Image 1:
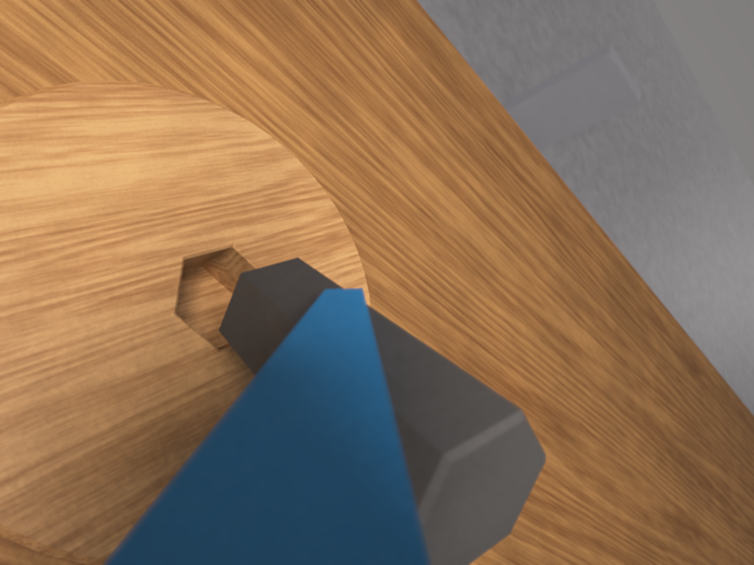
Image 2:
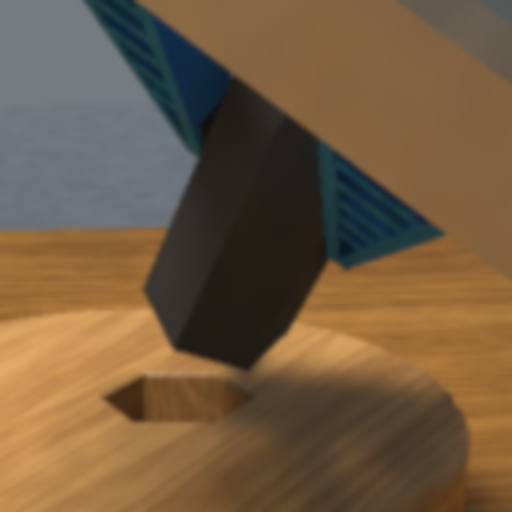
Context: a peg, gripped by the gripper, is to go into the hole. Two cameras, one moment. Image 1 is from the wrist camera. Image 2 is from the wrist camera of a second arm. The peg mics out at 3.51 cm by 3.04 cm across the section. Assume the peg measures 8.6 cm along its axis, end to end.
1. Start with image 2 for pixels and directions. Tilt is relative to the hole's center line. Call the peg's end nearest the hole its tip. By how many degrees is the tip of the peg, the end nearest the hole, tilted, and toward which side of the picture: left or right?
18° to the left

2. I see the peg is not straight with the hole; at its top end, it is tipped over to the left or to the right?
It is tipped to the right.

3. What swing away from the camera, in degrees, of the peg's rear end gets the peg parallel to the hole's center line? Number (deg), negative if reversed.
30

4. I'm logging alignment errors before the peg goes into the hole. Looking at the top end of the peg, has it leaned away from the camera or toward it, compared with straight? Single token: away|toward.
toward

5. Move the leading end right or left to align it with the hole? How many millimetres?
Left, 9 mm

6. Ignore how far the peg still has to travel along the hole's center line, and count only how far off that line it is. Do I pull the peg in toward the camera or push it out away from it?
Push it out away from the camera, 4 mm.

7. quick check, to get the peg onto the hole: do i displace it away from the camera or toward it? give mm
away from the camera, 4 mm

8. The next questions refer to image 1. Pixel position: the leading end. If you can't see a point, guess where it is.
(274, 310)

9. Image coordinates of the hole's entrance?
(227, 296)

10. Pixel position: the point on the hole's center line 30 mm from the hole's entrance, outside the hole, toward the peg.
(275, 273)

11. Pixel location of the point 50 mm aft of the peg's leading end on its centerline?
(367, 395)

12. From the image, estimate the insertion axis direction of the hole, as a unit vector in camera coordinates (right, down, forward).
[-0.66, 0.23, 0.71]

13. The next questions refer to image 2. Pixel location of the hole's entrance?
(177, 395)

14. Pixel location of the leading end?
(214, 314)

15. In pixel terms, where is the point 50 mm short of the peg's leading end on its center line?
(292, 157)

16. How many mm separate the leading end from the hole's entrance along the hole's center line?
22 mm

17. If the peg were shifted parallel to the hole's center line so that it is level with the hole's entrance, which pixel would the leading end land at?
(213, 403)

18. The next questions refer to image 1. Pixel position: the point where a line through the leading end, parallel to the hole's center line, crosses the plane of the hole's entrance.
(240, 323)
